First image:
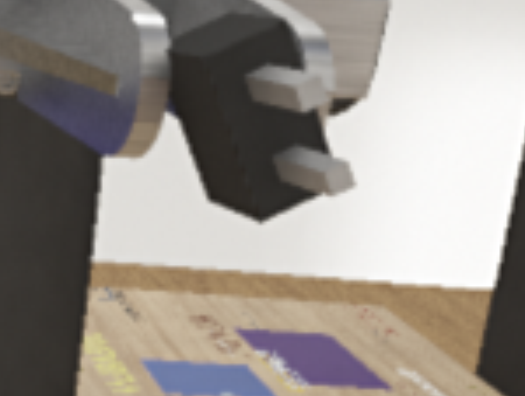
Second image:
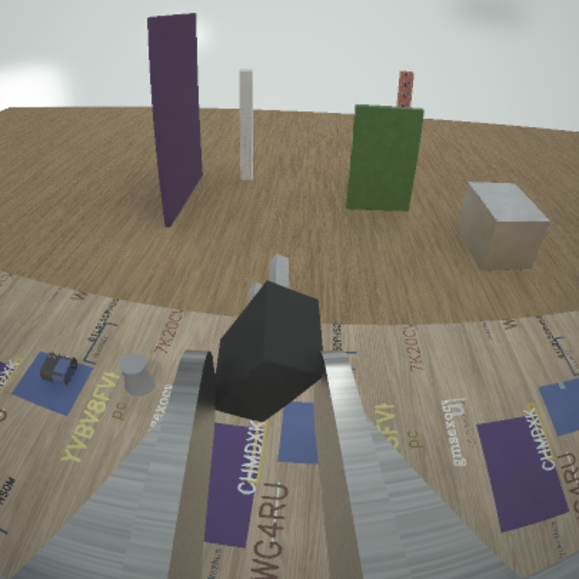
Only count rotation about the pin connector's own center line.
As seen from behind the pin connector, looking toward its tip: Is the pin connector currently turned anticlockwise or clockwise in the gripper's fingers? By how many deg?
clockwise, 27.7 deg
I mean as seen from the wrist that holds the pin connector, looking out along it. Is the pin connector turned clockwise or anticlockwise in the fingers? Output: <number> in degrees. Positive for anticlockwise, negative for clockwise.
-27.7
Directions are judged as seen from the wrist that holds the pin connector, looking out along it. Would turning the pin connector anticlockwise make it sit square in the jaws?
yes
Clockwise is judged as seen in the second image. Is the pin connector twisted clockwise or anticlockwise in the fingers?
clockwise
